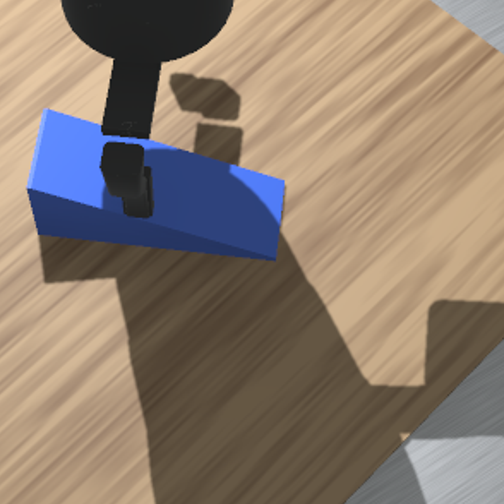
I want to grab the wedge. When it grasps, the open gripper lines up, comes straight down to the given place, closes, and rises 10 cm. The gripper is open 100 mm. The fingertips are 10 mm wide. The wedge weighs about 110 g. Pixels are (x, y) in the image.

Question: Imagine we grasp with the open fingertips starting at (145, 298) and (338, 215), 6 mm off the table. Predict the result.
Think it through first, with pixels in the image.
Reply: Way in: clear.
The fingers overlap it by 5 mm from their tips.
They meet a corner or a slope.
That's too steep for friction to hold.
Answer: It slips out of the fingers as they lift.
